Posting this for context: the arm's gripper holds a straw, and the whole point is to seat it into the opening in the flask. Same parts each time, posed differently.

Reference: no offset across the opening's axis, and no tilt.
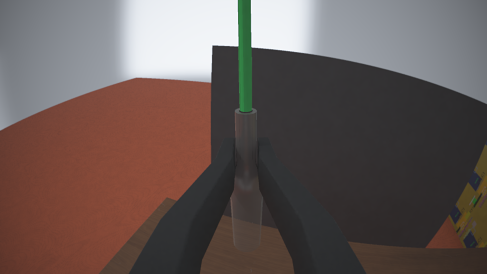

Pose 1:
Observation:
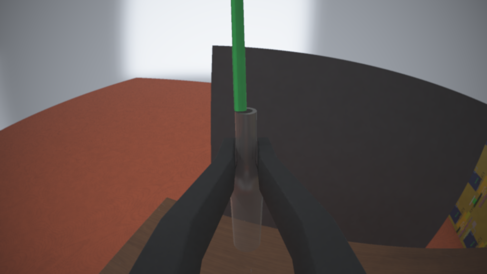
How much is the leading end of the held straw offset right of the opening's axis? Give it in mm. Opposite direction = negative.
-2.8
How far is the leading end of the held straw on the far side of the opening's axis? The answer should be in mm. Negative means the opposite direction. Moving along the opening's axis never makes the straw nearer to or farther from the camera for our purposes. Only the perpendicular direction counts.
-0.5
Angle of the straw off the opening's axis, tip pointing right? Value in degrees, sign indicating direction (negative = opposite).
+1
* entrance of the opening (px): x=245, y=110
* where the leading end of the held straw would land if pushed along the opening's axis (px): x=240, y=111

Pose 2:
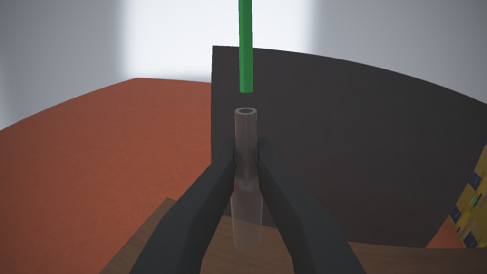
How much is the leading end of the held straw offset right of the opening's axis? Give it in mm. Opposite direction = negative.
+0.4
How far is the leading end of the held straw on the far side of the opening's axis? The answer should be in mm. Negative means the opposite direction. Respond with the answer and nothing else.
-1.9
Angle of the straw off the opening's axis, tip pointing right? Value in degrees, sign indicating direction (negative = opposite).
0
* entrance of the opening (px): x=245, y=110
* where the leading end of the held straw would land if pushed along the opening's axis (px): x=246, y=112

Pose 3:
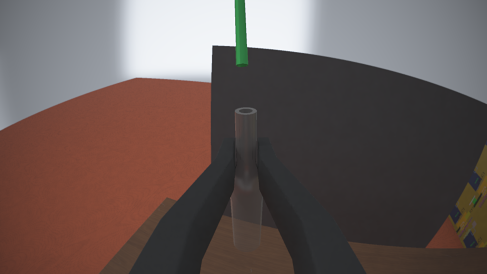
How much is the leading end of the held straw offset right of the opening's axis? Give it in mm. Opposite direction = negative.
-1.6
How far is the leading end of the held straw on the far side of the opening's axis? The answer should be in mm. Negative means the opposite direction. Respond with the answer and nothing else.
+10.8
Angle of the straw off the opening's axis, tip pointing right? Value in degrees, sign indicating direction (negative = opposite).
+1
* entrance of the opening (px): x=245, y=110
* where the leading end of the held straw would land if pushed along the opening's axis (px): x=242, y=104

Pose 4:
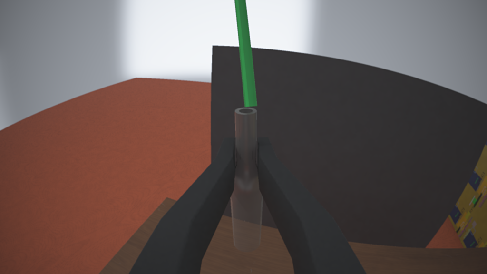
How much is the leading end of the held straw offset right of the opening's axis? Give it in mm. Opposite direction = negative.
+2.8
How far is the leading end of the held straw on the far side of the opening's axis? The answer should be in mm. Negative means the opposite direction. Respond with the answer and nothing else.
-0.2
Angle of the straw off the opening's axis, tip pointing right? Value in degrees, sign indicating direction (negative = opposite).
+5
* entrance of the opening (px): x=245, y=110
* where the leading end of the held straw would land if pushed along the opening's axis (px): x=250, y=110

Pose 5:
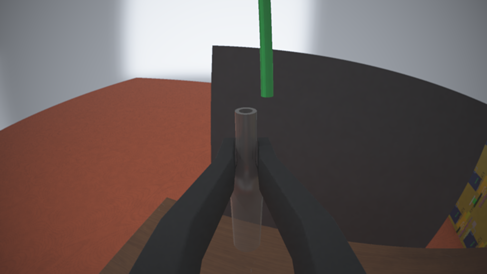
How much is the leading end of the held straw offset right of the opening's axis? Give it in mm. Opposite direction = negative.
+11.4
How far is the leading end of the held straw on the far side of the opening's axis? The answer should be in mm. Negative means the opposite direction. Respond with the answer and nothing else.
+3.7
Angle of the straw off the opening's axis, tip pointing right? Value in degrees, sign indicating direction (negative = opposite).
+2
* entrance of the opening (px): x=245, y=110
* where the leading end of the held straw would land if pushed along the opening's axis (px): x=266, y=108

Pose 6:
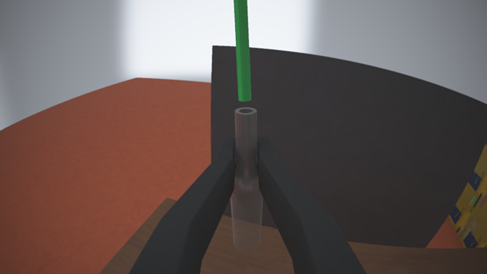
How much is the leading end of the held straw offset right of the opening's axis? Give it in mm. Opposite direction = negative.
-0.4
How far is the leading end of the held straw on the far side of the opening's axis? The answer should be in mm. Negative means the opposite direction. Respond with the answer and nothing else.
-2.1
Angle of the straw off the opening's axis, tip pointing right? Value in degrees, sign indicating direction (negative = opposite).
+2
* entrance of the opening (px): x=245, y=110
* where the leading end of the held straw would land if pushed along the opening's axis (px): x=245, y=112

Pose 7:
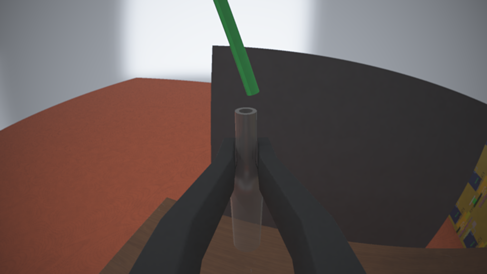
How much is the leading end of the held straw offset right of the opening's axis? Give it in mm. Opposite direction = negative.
+3.9
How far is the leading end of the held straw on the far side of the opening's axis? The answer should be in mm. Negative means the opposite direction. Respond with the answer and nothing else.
-1.8
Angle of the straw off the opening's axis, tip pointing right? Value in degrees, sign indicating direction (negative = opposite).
+18
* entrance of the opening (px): x=245, y=110
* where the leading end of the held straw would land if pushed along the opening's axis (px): x=253, y=111
